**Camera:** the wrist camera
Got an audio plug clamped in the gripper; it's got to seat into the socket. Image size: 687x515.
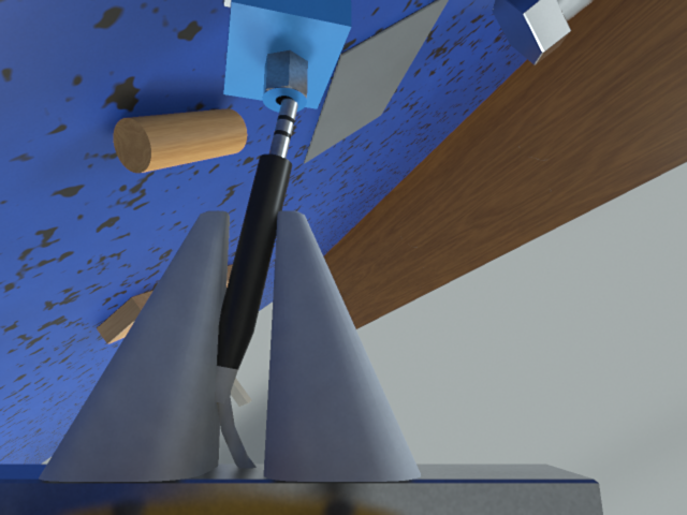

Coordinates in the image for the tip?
(290, 101)

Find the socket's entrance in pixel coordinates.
(284, 100)

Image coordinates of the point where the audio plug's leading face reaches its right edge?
(296, 103)

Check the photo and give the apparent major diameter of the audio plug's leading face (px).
12 px

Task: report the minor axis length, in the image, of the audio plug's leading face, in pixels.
6 px

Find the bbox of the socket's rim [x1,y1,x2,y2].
[275, 95, 294, 106]

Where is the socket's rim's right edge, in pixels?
(294, 101)

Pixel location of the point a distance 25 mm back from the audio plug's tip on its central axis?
(263, 212)

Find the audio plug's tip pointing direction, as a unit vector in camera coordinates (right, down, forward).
[0.18, -0.95, 0.26]

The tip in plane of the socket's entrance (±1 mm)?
Yes

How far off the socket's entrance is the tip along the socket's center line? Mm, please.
0.4 mm

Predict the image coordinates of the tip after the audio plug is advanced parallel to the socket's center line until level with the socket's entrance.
(290, 100)

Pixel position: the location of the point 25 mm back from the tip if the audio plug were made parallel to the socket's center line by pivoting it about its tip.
(286, 214)

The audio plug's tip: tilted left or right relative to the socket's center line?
Right

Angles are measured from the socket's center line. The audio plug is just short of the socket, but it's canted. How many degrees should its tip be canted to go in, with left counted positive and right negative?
+10°

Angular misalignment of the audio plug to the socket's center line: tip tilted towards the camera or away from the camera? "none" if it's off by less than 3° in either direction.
none

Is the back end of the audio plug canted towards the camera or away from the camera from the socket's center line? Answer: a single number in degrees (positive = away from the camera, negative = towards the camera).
2

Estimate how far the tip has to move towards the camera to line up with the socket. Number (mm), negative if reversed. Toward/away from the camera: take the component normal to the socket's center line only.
-0.3
